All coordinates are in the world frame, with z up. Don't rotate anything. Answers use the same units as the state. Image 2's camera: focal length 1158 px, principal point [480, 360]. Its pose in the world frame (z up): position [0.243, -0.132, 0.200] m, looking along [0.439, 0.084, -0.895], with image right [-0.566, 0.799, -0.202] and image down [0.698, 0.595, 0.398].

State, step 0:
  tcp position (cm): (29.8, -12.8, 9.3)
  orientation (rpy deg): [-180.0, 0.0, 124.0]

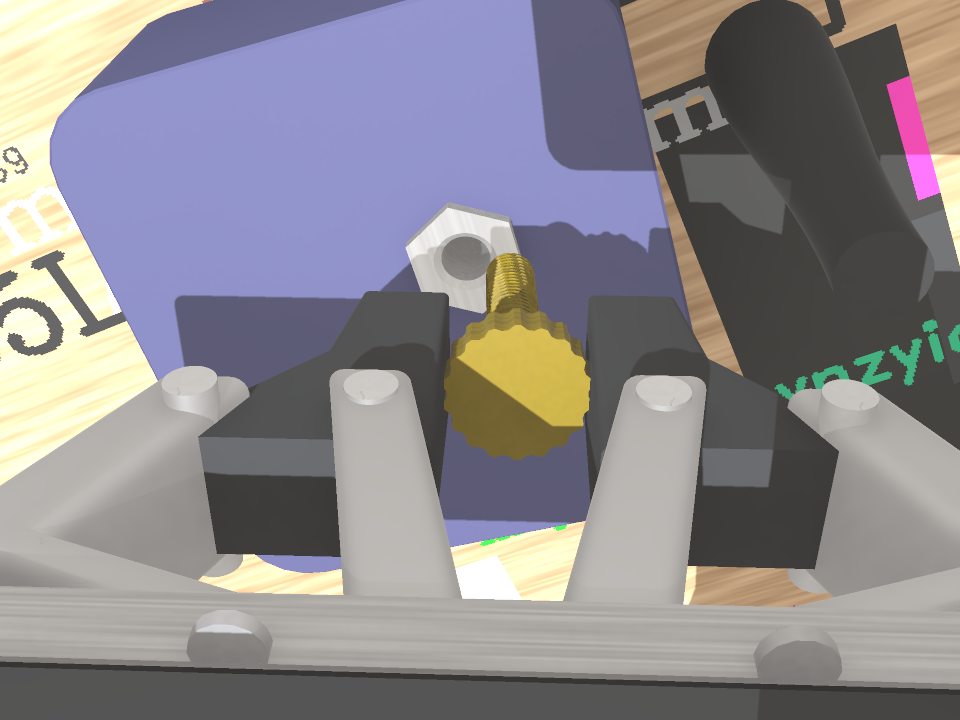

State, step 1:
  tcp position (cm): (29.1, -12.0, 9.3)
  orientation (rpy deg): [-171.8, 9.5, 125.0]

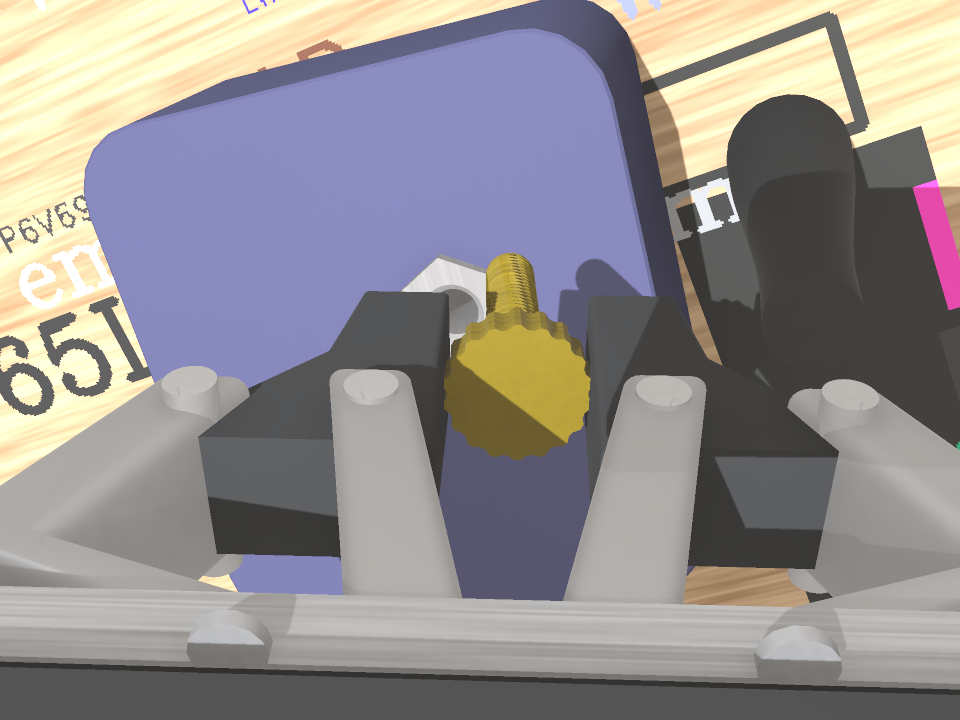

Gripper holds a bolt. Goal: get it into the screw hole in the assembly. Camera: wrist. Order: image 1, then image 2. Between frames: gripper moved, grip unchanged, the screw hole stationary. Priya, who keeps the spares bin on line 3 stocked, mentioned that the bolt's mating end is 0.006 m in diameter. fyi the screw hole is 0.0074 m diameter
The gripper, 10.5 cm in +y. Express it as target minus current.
(0.0, 10.5, 0.0)

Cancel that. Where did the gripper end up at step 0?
(29.8, -12.8, 9.3)
